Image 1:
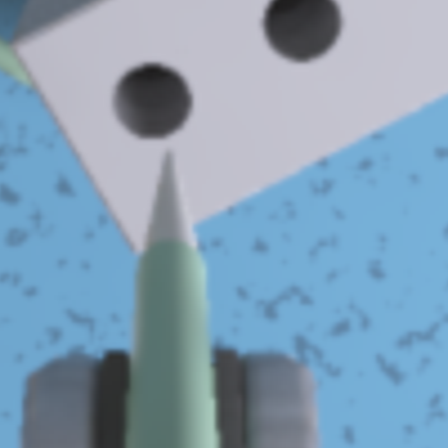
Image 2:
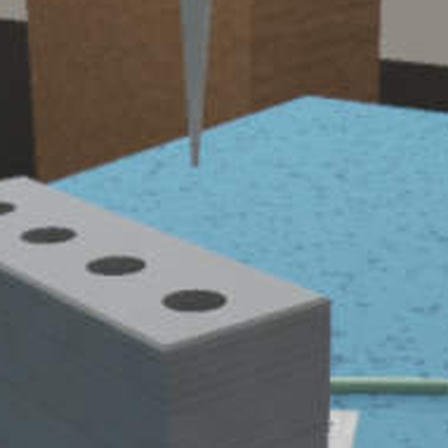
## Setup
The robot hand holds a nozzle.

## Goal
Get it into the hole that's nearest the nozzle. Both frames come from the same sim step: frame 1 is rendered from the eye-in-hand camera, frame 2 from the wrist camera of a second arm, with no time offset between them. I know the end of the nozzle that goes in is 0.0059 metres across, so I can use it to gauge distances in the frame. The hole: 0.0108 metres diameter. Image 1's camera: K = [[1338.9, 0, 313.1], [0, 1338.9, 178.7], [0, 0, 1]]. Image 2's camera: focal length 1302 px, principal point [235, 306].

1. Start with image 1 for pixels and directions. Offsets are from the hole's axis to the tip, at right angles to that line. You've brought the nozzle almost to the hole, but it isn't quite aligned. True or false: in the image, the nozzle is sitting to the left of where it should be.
False

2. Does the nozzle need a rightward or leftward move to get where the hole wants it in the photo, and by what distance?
Leftward, 1.8 mm

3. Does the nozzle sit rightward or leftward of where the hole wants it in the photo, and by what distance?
Rightward, 1.8 mm

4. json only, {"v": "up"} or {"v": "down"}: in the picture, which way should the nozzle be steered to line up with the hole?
{"v": "up"}

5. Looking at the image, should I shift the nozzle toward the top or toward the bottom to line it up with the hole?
Shift it toward the top of the image.

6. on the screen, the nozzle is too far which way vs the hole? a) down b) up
a
